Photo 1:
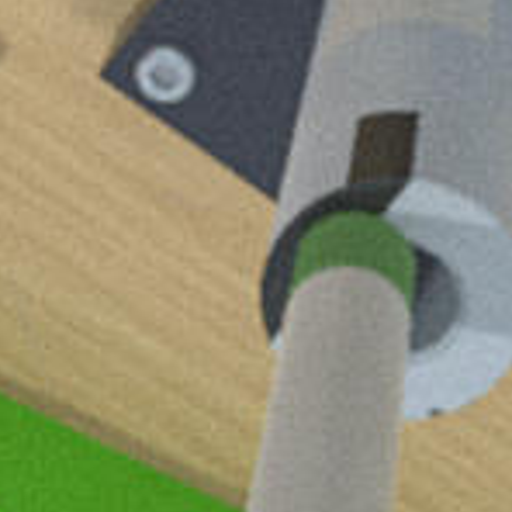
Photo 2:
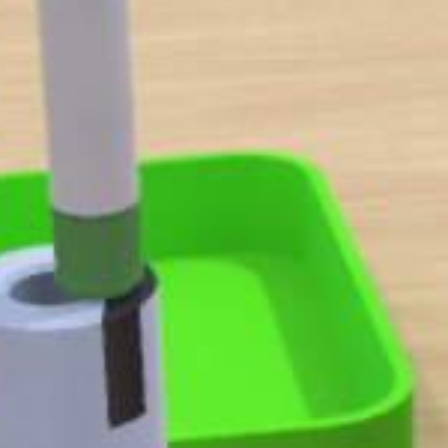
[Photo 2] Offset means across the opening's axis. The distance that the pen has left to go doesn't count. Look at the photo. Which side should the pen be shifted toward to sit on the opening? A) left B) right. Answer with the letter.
A

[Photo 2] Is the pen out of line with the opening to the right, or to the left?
right

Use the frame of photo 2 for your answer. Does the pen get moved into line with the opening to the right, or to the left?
left

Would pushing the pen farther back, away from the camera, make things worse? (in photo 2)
No

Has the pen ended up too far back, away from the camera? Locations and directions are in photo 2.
No
